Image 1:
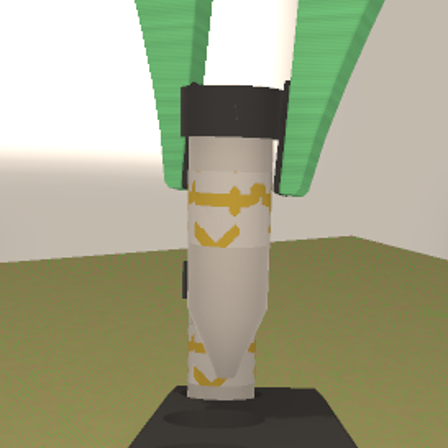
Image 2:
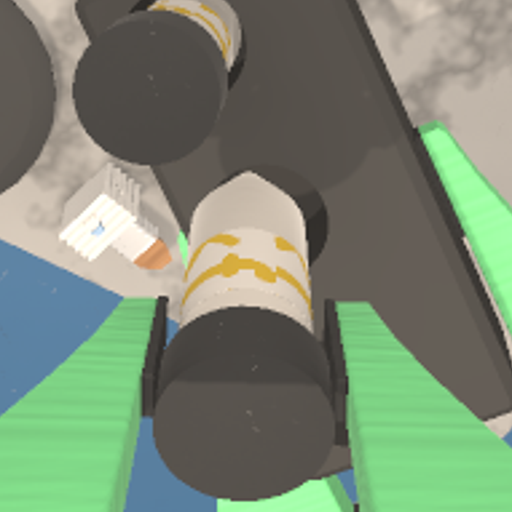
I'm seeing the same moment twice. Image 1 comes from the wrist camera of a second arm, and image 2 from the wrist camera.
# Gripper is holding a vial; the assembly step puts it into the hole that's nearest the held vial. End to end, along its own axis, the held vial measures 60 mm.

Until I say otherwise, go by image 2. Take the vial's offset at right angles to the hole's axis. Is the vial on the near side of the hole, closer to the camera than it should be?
Yes
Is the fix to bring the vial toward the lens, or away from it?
Away from the lens, 8.8 mm.
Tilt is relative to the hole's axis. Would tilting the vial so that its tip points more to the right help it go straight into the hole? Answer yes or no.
yes
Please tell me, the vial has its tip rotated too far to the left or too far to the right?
Too far to the left.
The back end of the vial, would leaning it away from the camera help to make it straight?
No
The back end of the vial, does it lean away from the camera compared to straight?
Yes
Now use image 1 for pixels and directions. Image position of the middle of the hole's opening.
[214, 418]
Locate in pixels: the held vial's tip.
[225, 375]
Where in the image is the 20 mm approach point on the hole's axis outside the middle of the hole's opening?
[216, 322]
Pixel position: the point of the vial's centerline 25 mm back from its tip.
[228, 264]
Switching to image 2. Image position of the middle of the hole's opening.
[266, 223]
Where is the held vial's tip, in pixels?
[248, 184]
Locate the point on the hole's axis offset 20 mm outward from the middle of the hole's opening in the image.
[256, 268]
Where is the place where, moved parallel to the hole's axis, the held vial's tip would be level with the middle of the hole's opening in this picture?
[253, 169]
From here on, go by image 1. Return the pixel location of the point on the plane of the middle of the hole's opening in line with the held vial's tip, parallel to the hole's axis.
[225, 410]
